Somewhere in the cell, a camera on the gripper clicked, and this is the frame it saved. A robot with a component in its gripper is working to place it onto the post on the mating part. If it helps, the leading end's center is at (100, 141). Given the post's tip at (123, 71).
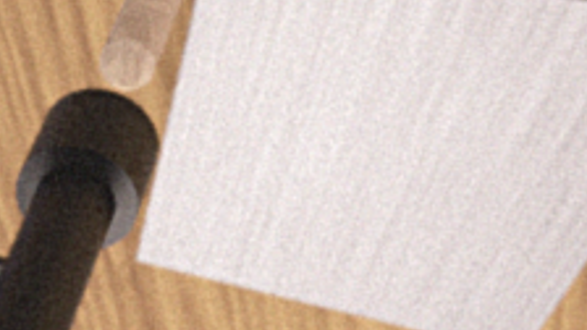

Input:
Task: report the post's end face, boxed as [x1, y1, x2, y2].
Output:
[107, 56, 140, 86]

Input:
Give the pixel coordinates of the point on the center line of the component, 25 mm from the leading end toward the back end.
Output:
(32, 306)

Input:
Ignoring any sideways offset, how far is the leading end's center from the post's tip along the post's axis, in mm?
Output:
9.6 mm

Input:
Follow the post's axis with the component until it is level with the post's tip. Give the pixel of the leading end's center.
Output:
(122, 87)

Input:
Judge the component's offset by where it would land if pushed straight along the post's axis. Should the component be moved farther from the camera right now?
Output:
No

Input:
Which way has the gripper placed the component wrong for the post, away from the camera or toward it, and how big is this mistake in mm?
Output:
Away from the camera, 1.8 mm.

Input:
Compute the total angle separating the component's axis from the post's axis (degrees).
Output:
0 degrees
